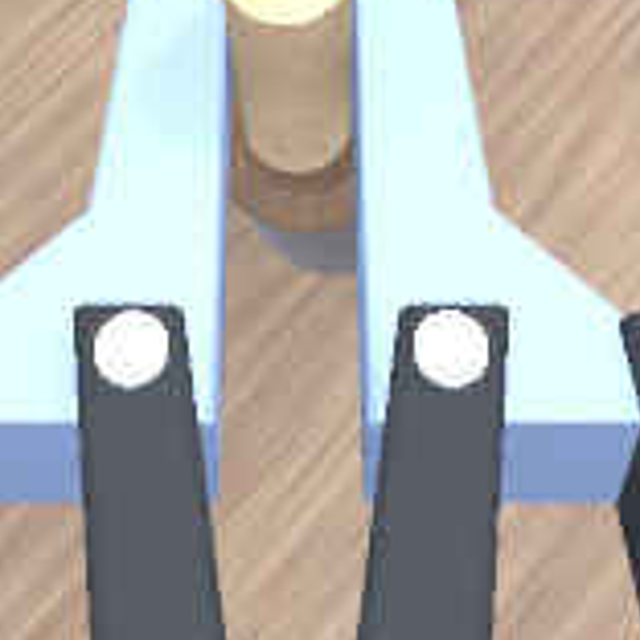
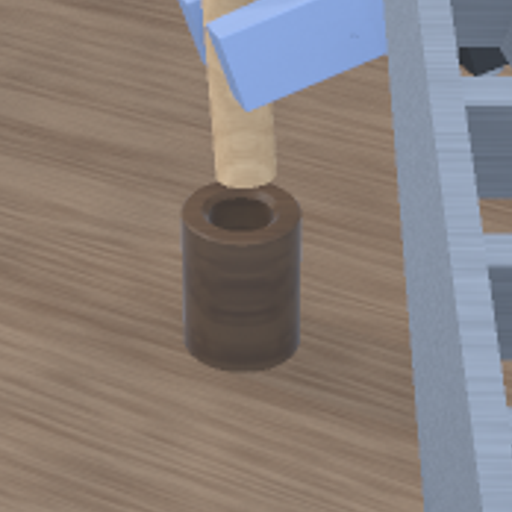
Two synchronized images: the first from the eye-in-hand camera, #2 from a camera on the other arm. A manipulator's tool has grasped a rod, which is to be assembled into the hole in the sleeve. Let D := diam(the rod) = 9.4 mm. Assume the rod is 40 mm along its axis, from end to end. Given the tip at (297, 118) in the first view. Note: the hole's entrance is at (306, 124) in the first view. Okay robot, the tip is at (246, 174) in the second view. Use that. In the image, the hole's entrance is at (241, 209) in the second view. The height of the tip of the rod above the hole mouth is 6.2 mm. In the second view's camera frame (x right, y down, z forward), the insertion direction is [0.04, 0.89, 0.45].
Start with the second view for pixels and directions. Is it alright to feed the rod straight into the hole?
No. Tilt the rod's upper end 3.7° right and 5.4° closer to the camera, pivoting on its tip. Shift the rod 0.9 mm left. Then push it straight in.
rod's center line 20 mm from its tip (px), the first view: (292, 48)
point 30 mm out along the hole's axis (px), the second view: (240, 39)
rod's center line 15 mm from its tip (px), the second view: (239, 85)
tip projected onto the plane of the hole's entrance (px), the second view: (246, 208)
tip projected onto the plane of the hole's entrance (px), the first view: (306, 134)
